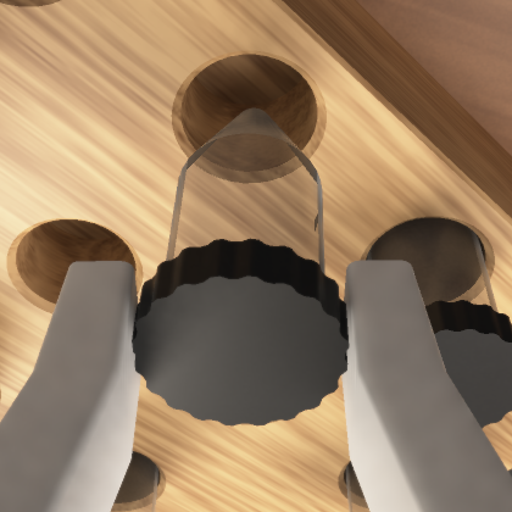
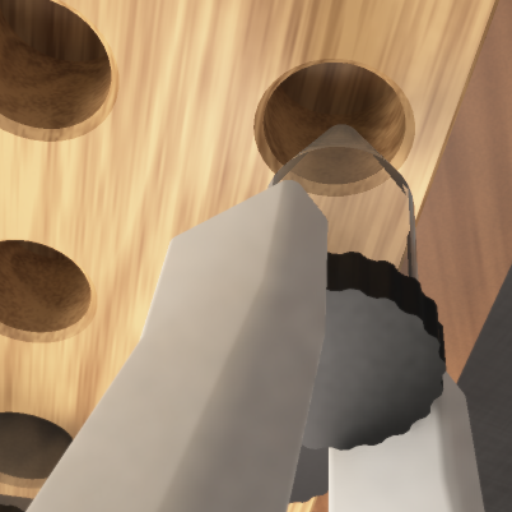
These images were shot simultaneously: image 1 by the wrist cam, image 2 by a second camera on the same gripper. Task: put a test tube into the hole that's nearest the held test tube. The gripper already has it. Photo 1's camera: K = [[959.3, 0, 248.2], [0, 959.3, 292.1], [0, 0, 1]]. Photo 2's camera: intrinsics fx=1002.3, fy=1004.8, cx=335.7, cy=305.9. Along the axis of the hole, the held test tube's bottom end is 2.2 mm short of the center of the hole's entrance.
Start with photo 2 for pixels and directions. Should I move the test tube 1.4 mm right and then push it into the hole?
Not yet. That move goes the wrong way. Shift the test tube 1.4 mm left. Then push it straight in.
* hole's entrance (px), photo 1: (249, 120)
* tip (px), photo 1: (253, 122)
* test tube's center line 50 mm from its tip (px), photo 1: (242, 303)
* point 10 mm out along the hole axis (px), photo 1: (249, 150)
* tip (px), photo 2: (341, 139)
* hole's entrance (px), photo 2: (334, 131)
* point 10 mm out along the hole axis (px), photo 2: (333, 162)
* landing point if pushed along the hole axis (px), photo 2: (341, 132)
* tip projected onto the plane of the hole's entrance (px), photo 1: (253, 115)
